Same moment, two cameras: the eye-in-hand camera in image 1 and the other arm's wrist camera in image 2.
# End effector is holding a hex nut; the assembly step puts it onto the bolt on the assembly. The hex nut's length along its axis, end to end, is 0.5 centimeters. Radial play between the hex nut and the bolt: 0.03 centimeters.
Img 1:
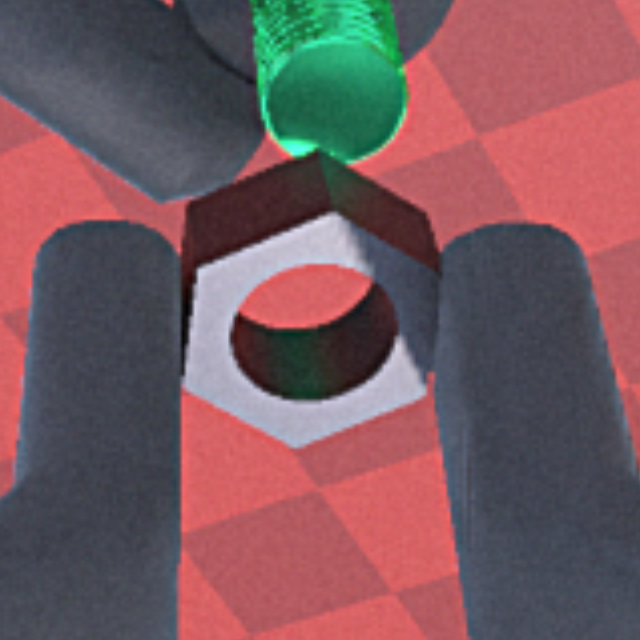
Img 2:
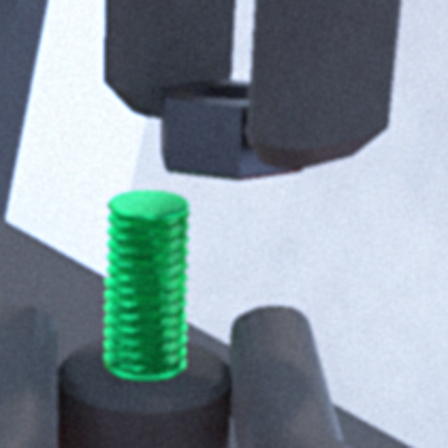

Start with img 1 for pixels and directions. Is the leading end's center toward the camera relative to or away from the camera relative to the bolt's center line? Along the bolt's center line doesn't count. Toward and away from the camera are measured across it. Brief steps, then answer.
Img 1: leading end at (297, 261), bolt at (335, 104)
Img 2: leading end at (230, 164), bolt at (148, 201)
Let g be the gap along the axis, d the offset away from img 1's camera, and s the offset to the right in img 1
s ≈ -2.3 mm
In img 1 it looks 6.0 mm out along the axis: 0.47 g + 0.88 d + 0.02 s = 6.0
In img 2 it looks 2.6 mm out along the axis: 0.95 g + 0.23 d + 0.21 s = 2.6
Solving: g = 1.8 mm, d = 5.9 mm
Answer: away
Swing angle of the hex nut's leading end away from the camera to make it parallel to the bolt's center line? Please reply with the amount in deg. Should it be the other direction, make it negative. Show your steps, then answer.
Leading end at (297, 261)
10 mm back along its center line: (331, 408)
If it were straight, that would be at (313, 399)
The difference has a component of 12.0 px away from the camera
At about 22.36 px/mm, that's 12.0 / 22.36 = 0.5 mm
Its tail end leans asin(0.5 / 10) = 3° that way, so its leading end points toward the camera
Answer: 3
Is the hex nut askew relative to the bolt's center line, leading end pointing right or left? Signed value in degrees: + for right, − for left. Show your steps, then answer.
Leading end at (297, 261)
10 mm back along its center line: (331, 408)
If it were straight, that would be at (313, 399)
The difference has a component of 16.2 px right
At about 27.09 px/mm, that's 16.2 / 27.09 = 0.6 mm
Its tail end leans asin(0.6 / 10) = 3° that way, so its leading end points left
Answer: -3
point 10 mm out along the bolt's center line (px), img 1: (354, 230)
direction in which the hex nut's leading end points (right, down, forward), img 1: [-0.10, -0.56, 0.82]
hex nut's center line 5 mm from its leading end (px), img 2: (233, 93)
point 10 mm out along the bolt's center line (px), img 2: (151, 56)
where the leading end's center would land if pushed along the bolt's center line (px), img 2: (229, 190)
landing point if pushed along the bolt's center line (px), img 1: (295, 238)
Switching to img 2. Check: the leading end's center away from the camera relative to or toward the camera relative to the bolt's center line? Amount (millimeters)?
away, 2.9 mm
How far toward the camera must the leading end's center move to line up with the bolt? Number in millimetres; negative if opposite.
2.9
